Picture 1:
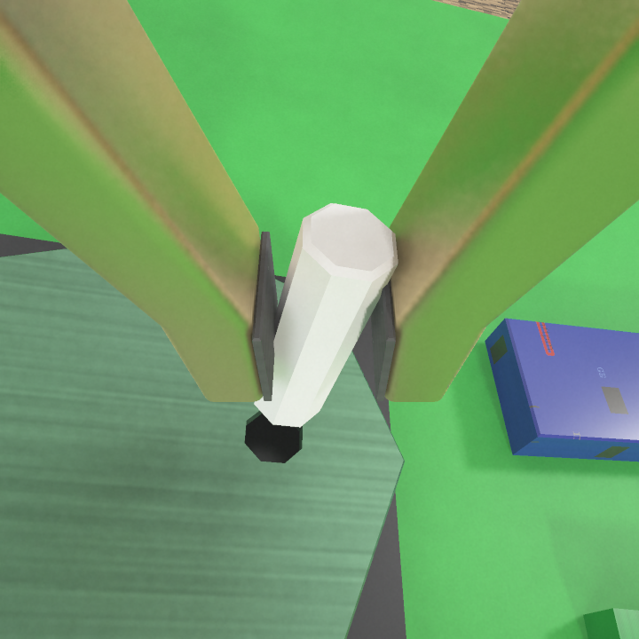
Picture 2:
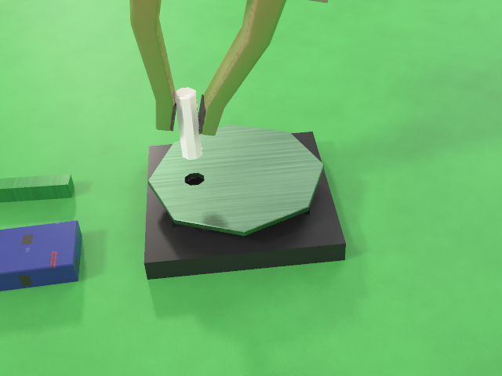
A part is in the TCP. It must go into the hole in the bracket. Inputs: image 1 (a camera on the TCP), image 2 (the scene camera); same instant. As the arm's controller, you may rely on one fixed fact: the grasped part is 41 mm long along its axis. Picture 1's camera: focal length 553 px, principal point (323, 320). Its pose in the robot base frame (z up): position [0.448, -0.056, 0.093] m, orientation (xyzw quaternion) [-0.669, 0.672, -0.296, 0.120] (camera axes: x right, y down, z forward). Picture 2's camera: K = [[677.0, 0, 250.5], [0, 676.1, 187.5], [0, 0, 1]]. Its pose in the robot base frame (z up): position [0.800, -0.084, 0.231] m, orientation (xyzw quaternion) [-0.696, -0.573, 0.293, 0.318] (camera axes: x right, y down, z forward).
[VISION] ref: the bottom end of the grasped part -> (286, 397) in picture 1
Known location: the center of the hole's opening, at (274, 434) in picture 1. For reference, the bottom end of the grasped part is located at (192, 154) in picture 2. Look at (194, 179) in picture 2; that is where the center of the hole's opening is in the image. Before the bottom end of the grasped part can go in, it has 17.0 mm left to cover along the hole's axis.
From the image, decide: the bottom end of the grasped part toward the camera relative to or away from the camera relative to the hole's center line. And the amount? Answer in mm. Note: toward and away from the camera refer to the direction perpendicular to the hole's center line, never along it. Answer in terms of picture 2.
0 mm
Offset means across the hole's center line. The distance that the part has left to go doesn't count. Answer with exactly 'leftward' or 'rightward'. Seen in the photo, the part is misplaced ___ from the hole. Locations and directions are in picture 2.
rightward
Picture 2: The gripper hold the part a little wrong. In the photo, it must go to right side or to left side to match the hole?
Left side
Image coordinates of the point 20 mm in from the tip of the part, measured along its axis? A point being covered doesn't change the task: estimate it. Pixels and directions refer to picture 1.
(312, 334)
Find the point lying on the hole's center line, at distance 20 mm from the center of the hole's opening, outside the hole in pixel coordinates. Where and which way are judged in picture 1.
(293, 387)
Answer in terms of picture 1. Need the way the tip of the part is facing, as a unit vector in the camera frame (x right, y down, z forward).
[-0.23, 0.56, 0.80]
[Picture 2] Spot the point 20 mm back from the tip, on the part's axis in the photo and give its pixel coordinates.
(188, 124)
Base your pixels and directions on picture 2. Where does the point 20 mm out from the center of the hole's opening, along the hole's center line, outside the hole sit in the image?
(190, 150)
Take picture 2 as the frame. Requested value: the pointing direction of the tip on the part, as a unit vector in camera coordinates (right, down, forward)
[0.04, 0.78, 0.63]
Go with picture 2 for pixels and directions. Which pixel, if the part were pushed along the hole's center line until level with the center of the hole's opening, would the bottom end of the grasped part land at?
(195, 178)
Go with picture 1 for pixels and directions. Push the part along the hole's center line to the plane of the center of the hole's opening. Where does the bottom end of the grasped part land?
(271, 436)
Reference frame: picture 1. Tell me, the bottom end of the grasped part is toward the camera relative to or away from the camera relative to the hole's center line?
Toward
